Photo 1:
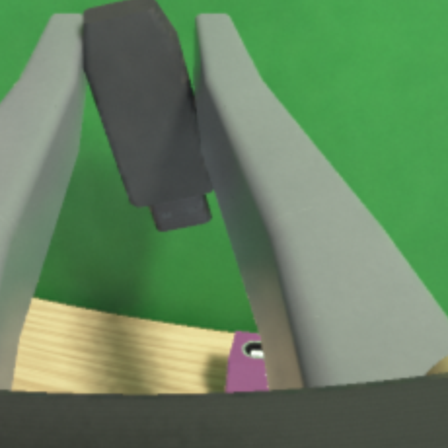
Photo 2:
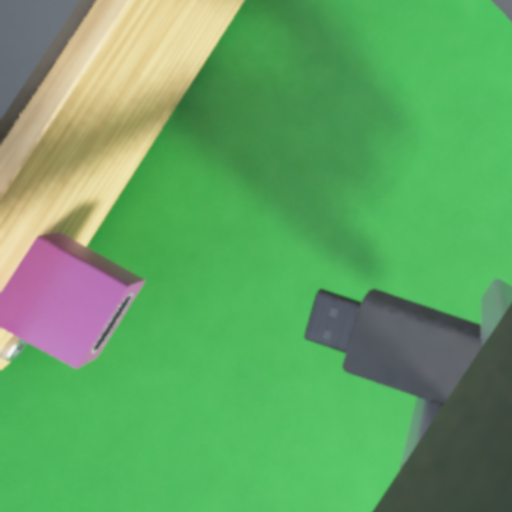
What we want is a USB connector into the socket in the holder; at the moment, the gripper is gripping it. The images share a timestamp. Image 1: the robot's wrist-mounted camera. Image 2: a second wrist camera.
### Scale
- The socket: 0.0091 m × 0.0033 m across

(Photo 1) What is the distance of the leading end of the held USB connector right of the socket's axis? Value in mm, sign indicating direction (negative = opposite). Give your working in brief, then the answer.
Tip at (184, 223), socket at (273, 351)
Gap along the axis ≈ 23.5 mm
Pushed straight in, it lands at (180, 336)
Its miss has a component of 93.8 px left
Scale that way ≈ 6.38 px/mm
Offset = 93.8 / 6.38 = 14.7 mm
=> -14.7
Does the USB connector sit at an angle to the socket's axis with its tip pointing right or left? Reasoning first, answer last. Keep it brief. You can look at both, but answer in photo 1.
Tip at (184, 223)
30 mm back along its center line: (132, 55)
If it were straight, that would be at (189, 38)
The difference has a component of 53.9 px left
At about 7.77 px/mm, that's 53.9 / 7.77 = 6.9 mm
Its back end leans asin(6.9 / 30) = 13° that way, so its tip points right
=> right
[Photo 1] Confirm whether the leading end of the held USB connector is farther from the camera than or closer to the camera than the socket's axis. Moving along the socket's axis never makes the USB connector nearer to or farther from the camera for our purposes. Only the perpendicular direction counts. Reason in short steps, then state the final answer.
Photo 1: tip at (184, 223), socket at (273, 351)
Photo 2: tip at (311, 313), socket at (112, 322)
Let g be the gap along the axis, d the offset away from photo 1's camera, and s the offset to the right in photo 1
s ≈ -14.7 mm
In photo 1 it looks 17.5 mm out along the axis: 0.7 g + 0.71 d + 0.05 s = 17.5
In photo 2 it looks 22.2 mm out along the axis: 0.98 g + 0.18 d + 0.09 s = 22.2
Solving: g = 23.6 mm, d = 2.5 mm
=> farther
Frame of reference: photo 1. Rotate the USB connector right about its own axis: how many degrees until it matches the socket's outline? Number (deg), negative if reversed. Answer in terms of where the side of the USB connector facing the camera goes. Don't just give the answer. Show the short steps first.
Across its tip, its midline runs from (156, 228) to (212, 217)
Matched to the socket, that would run from (157, 223) to (211, 222)
So it's rolled about 15° right
=> -15
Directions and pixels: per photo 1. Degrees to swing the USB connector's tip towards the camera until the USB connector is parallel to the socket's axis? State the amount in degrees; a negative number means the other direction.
+8
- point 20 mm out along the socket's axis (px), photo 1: (284, 256)
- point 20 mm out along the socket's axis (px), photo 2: (236, 391)
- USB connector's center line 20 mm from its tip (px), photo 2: (438, 356)
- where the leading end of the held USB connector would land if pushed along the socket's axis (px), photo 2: (170, 232)
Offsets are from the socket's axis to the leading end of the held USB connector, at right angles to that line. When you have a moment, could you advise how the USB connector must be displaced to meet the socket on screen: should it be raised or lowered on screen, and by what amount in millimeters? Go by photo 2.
Lowered, 14.6 mm
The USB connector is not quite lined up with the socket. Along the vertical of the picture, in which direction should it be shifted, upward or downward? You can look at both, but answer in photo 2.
Downward
